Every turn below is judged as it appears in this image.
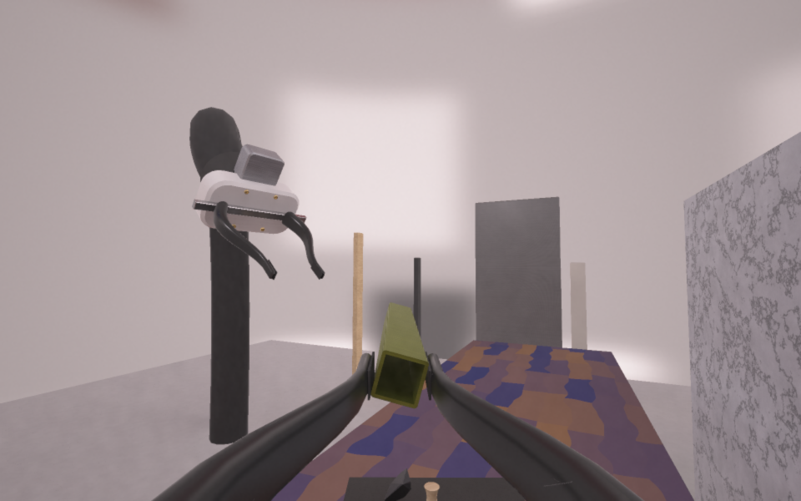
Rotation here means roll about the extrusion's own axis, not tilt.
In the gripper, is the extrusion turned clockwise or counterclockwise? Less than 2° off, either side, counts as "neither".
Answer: Clockwise
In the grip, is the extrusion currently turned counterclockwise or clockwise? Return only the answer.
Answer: Clockwise
